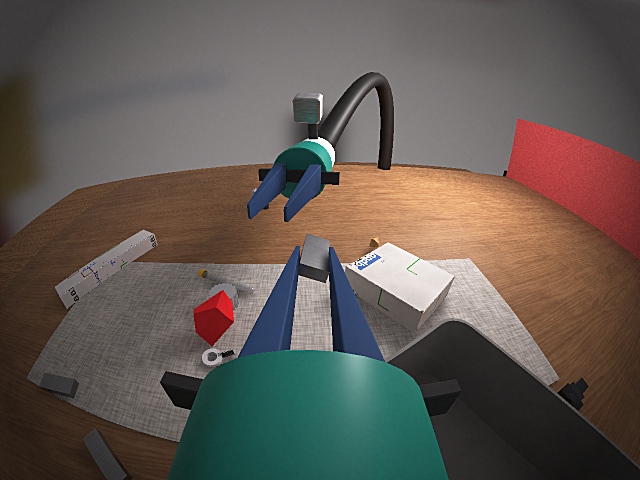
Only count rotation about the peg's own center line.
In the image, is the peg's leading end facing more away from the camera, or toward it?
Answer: Away
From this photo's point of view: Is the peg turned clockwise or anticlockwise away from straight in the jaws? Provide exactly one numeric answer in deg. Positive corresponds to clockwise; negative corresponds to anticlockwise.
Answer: 16
